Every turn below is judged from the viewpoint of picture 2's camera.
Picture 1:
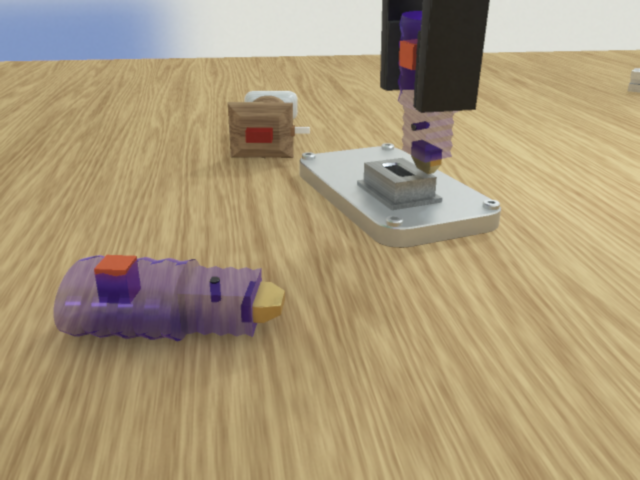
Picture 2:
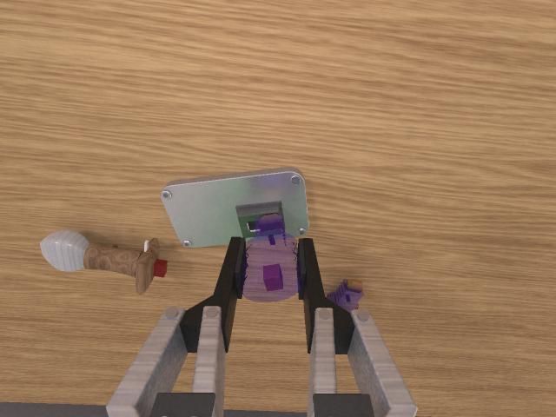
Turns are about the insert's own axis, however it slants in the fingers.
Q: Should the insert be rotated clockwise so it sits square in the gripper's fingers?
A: Yes
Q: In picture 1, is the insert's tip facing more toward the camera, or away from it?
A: Away
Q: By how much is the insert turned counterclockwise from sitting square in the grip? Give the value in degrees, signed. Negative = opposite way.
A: +12
